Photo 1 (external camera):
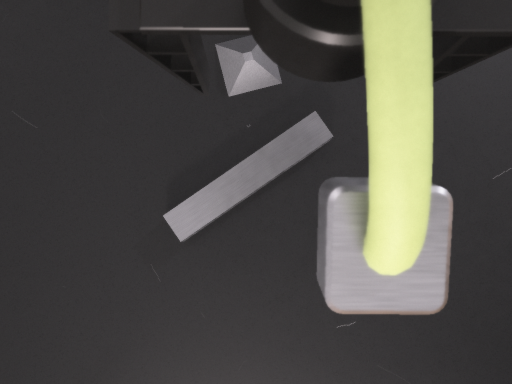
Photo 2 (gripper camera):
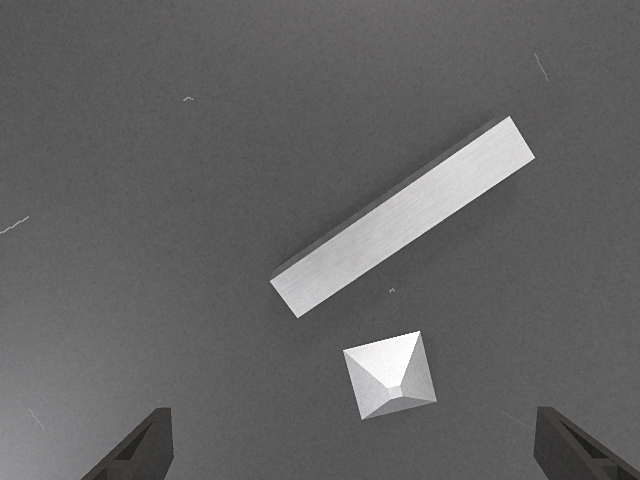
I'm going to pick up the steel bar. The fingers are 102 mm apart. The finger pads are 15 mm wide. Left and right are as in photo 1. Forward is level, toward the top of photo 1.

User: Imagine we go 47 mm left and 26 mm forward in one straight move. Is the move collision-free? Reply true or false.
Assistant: true
